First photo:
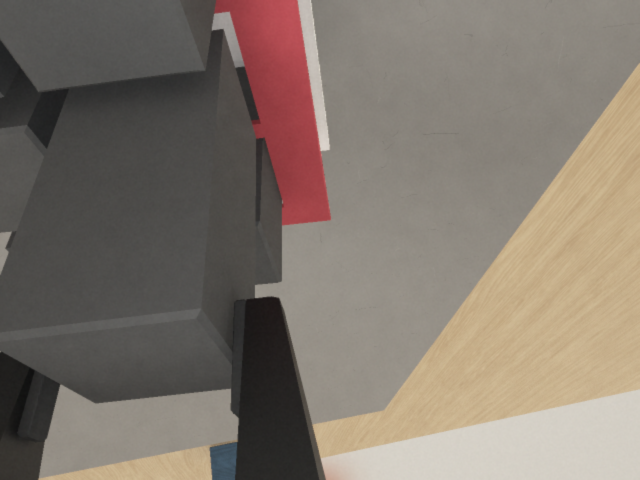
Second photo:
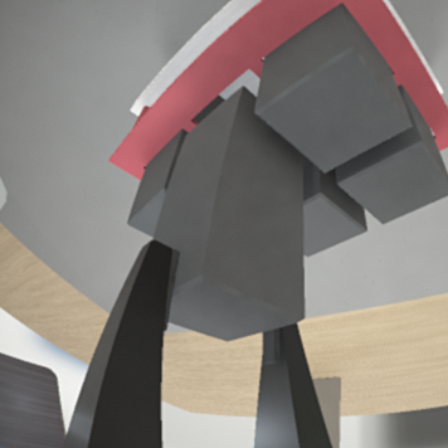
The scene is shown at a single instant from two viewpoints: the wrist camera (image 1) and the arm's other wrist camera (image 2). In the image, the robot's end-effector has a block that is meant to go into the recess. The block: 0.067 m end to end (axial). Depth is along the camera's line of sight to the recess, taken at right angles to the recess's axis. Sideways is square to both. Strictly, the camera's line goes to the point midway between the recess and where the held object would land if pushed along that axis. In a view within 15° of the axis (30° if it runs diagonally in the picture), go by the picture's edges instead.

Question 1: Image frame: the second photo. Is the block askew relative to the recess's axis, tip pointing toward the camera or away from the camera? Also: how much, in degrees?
1° away

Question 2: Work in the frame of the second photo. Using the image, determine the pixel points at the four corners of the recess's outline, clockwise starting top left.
[190, 120], [249, 68], [309, 124], [249, 164]

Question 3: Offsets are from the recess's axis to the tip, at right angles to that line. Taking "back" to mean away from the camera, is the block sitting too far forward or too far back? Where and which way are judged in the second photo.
too far back

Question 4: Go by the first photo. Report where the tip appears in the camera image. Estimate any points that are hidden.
[179, 95]

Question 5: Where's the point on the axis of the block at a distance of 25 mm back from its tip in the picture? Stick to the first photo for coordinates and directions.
[167, 172]

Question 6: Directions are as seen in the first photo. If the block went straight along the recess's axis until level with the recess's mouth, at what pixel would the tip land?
[182, 77]

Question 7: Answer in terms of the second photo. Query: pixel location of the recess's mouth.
[248, 121]

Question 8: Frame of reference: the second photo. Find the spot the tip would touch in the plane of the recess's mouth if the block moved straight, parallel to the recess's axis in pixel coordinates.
[246, 123]

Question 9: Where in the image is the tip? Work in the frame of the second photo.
[244, 135]

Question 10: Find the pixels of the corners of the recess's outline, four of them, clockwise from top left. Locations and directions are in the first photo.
[90, 31], [229, 11], [260, 123], [148, 137]

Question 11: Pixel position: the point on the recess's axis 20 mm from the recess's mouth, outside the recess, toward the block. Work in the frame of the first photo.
[173, 138]

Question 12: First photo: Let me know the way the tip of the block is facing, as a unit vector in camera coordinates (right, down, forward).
[-0.07, -0.82, 0.57]

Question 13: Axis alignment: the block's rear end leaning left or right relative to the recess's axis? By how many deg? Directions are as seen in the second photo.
1° left

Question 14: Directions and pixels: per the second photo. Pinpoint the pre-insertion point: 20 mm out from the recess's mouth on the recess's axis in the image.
[242, 159]

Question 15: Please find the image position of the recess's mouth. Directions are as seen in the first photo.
[184, 82]

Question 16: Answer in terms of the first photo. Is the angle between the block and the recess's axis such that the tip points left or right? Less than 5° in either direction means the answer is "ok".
ok
